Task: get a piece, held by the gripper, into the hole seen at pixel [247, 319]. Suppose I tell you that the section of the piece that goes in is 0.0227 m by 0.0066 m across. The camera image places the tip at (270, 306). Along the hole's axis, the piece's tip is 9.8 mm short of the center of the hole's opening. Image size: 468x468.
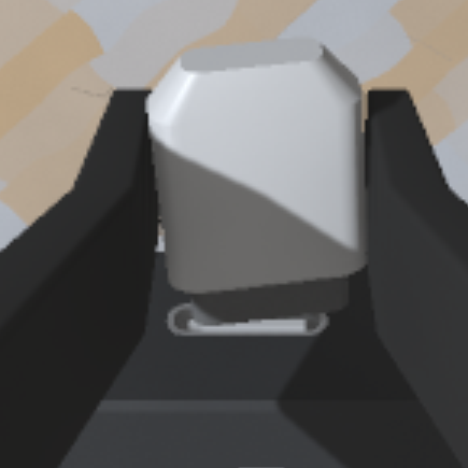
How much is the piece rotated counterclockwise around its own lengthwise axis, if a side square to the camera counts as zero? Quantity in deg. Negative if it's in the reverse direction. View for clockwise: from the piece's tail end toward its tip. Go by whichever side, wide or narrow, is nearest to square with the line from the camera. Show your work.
Across its tip, its midline runs from (192, 315) to (347, 297)
Square to the camera, that would run from (192, 312) to (348, 300)
So it's rolled about 4° counterclockwise
So: 4

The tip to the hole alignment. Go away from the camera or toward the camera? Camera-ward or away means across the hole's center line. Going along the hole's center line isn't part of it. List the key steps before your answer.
Tip at (270, 306), hole at (247, 319)
Gap along the axis ≈ 9.8 mm
Pushed straight in, it lands at (270, 362)
Its miss has a component of 42.9 px toward the camera
Scale that way ≈ 3.75 px/mm
Offset = 42.9 / 3.75 = 11.4 mm
So: Away

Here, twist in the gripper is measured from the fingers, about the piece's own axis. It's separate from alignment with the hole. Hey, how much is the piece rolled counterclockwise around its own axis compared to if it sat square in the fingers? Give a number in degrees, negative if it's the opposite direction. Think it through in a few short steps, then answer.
Across its tip, its midline runs from (192, 315) to (347, 297)
Square in the fingers, that would run from (192, 310) to (348, 302)
So it's rolled about 6° counterclockwise
So: 6

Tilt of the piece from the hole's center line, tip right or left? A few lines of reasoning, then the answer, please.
Tip at (270, 306)
30 mm back along its center line: (256, 124)
If it were straight, that would be at (271, 118)
The difference has a component of 14.8 px left
At about 7.49 px/mm, that's 14.8 / 7.49 = 2.0 mm
Its tail end leans asin(2.0 / 30) = 4° that way, so its tip points right
So: Right

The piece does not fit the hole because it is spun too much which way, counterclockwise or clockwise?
counterclockwise

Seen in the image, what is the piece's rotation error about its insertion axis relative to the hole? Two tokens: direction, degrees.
anticlockwise 6

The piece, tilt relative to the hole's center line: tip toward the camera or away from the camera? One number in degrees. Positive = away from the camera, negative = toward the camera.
3
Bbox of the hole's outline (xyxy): [174, 307, 320, 331]
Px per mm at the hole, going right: 6.4
